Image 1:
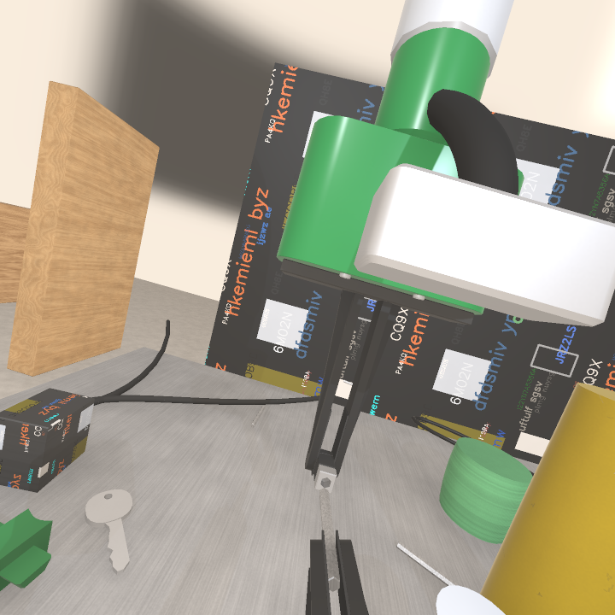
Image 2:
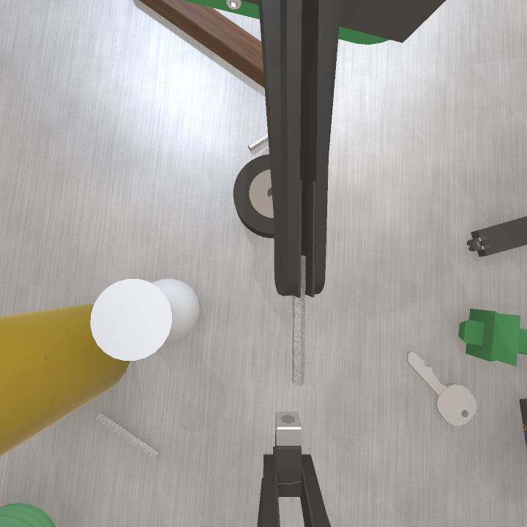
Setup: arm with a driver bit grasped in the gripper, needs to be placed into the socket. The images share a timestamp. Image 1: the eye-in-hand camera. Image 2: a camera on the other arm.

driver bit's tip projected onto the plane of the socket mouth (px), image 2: [297, 426]

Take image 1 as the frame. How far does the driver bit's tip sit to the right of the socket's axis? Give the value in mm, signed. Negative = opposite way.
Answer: -1

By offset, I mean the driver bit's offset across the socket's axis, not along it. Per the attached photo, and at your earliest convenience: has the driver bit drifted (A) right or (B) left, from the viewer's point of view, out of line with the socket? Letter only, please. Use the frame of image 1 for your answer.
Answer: B

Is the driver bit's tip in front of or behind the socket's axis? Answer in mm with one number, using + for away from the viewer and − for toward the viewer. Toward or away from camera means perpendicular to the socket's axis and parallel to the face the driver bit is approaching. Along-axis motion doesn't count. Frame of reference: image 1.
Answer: -4

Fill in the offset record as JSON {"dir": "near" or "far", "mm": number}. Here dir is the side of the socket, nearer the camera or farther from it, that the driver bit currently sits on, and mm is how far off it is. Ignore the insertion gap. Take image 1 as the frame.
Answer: {"dir": "near", "mm": 4}
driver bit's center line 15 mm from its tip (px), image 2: [298, 336]
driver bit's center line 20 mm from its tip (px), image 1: [327, 529]
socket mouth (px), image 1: [325, 482]
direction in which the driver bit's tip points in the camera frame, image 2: [0.00, 1.00, 0.05]
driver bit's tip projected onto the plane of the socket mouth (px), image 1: [321, 473]
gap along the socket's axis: 14 mm
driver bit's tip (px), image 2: [298, 383]

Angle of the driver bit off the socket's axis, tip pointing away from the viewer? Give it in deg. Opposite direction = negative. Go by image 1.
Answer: -0.1
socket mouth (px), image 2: [287, 419]
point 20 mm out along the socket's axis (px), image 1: [329, 513]
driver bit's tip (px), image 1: [323, 492]

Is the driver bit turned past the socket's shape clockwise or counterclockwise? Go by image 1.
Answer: counterclockwise

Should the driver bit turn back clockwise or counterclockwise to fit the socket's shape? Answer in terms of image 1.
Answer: clockwise
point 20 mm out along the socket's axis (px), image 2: [288, 359]

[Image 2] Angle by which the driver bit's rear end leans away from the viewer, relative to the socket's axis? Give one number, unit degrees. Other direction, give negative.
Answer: 0.2
